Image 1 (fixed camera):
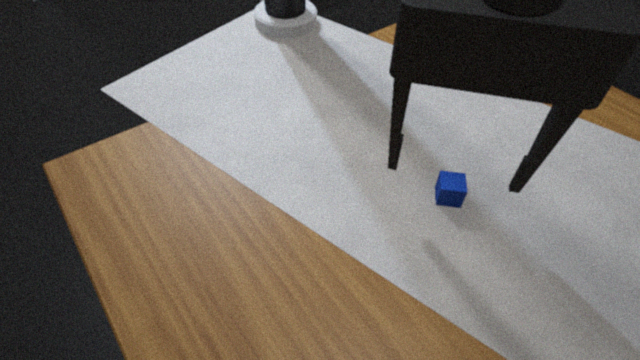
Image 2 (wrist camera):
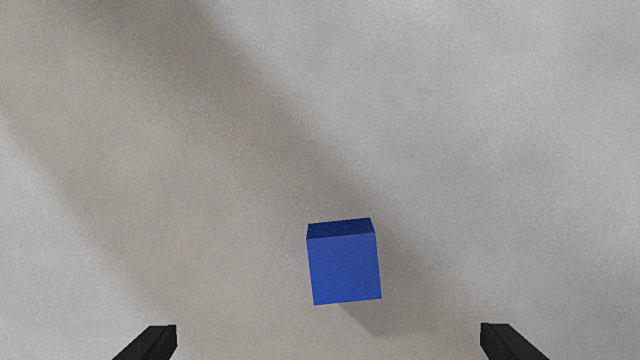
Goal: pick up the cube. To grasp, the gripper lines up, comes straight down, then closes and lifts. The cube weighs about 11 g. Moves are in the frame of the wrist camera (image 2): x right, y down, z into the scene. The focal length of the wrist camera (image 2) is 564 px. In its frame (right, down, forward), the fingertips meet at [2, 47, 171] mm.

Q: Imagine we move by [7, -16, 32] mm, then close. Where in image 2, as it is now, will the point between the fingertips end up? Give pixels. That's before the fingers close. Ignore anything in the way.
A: [346, 265]

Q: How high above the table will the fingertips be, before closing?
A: 7 mm

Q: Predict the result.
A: It's held firmly, and lifts cleanly.
